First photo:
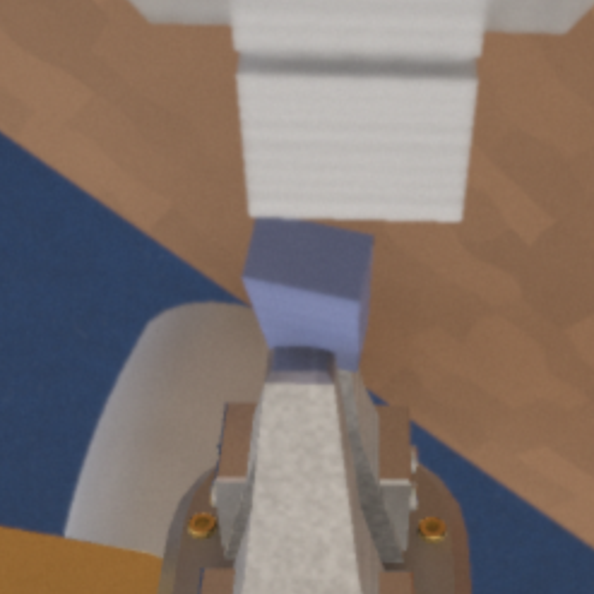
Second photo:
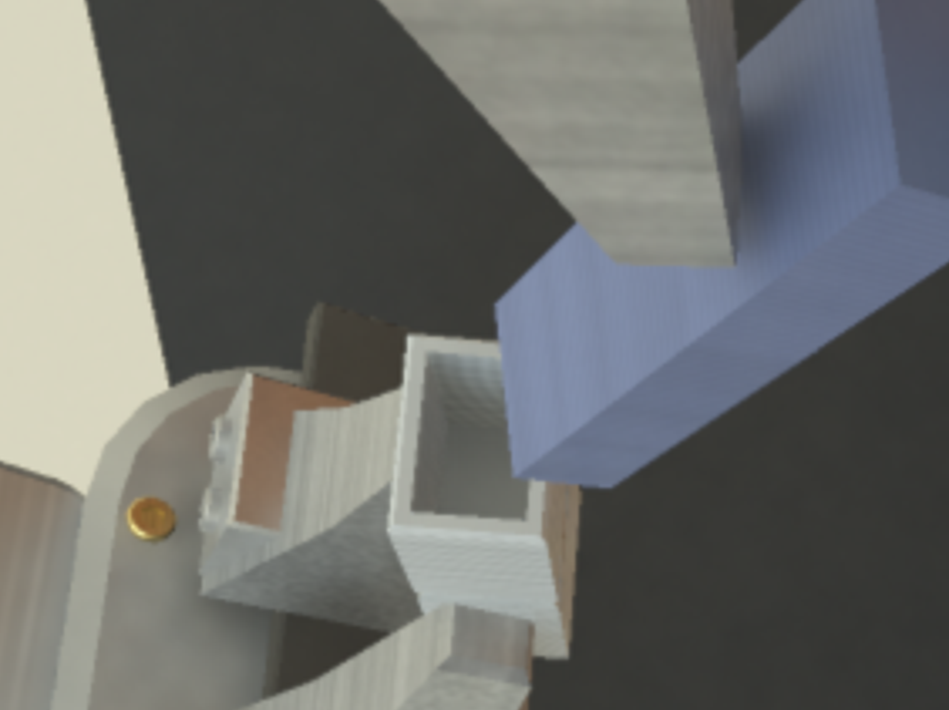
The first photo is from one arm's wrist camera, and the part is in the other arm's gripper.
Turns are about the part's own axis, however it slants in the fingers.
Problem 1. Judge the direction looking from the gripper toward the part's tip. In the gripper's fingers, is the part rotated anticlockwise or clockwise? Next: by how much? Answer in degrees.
11° anticlockwise
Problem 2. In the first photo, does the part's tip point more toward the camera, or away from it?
Toward
